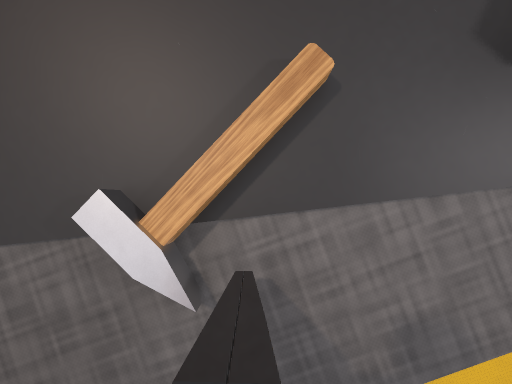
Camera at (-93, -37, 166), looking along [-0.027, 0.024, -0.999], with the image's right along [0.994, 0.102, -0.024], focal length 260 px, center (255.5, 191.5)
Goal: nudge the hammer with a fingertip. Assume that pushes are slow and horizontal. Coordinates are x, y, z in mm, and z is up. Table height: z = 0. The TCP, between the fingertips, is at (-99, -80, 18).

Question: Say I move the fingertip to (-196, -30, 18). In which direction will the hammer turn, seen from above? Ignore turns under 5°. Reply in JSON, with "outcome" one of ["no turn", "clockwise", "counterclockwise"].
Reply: {"outcome": "no turn"}
